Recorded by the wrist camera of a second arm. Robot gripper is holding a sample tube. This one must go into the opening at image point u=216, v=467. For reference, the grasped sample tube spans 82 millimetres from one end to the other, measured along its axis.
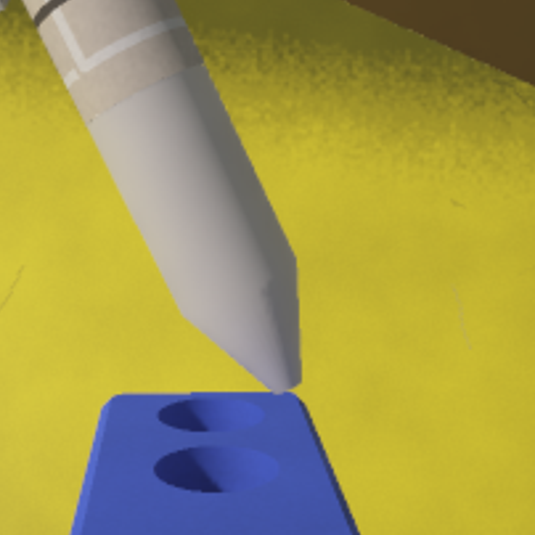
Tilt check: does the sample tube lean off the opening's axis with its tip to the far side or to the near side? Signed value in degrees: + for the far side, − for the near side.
-3
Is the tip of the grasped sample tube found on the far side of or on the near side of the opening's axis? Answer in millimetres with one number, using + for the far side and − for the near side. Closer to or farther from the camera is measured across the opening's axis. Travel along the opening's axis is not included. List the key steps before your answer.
Tip at (288, 386), opening at (216, 467)
Gap along the axis ≈ 11.8 mm
Pushed straight in, it lands at (286, 469)
Its miss has a component of 1.5 px to the near side
Scale that way ≈ 2.72 px/mm
Offset = 1.5 / 2.72 = 0.6 mm
Answer: -0.6
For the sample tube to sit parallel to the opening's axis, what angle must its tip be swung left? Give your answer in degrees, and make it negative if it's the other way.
26
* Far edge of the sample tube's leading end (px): (287, 383)
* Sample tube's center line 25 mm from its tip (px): (204, 215)
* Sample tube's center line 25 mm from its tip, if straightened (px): (291, 195)
